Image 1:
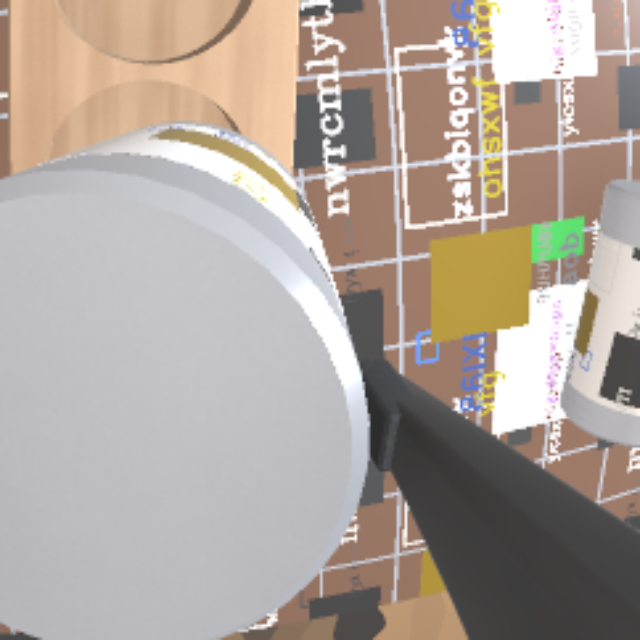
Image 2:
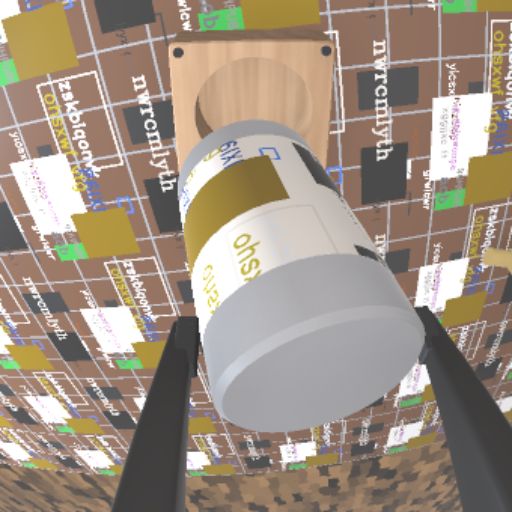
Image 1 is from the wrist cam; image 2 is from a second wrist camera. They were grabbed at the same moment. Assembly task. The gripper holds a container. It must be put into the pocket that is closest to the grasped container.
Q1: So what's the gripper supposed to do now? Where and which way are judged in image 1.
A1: Tilt the container's back end 11° to the right and 4° toward the bottom of the picture, pivoting on its leading end. Shift the container 0.60 cm to the left. Then slide it straight in.
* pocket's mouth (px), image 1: (148, 187)
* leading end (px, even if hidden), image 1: (184, 252)
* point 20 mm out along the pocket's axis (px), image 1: (150, 201)
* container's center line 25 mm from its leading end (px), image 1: (170, 280)
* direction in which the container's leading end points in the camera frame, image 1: [0.15, -0.17, 0.97]
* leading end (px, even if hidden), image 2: (247, 181)
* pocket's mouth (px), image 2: (254, 115)
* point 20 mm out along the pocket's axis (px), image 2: (256, 129)
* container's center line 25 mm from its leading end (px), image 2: (261, 217)
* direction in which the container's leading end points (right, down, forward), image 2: [-0.21, -0.55, 0.81]
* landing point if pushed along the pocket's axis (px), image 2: (244, 115)
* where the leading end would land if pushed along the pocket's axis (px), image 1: (166, 187)
